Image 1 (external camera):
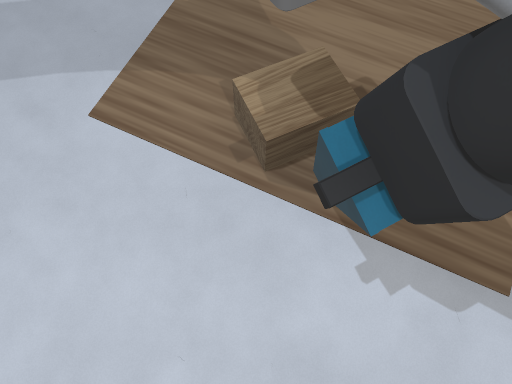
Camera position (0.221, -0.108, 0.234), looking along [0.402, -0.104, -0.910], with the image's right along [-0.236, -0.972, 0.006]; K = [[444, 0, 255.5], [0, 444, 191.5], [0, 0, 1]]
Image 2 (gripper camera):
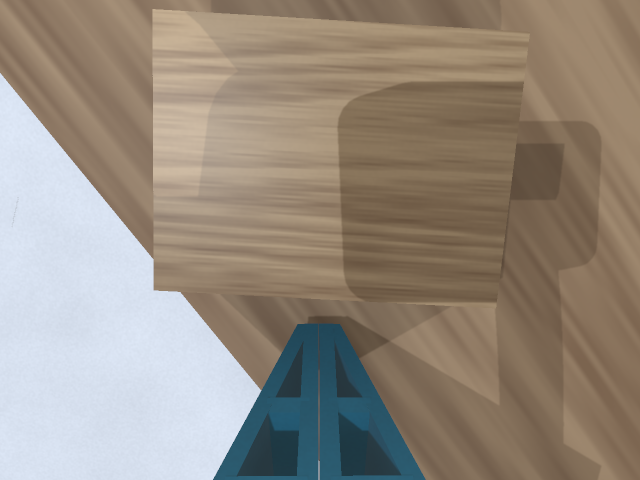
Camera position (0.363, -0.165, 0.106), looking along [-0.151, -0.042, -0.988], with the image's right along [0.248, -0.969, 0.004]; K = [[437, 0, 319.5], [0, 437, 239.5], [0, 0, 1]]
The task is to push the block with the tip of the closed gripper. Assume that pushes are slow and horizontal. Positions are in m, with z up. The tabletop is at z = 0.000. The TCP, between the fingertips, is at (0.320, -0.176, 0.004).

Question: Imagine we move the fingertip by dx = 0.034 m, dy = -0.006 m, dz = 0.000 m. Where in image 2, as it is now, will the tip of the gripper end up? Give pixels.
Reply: (379, 223)

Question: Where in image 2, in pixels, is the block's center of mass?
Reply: (330, 167)

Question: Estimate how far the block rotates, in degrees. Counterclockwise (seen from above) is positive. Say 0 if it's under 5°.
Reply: 21
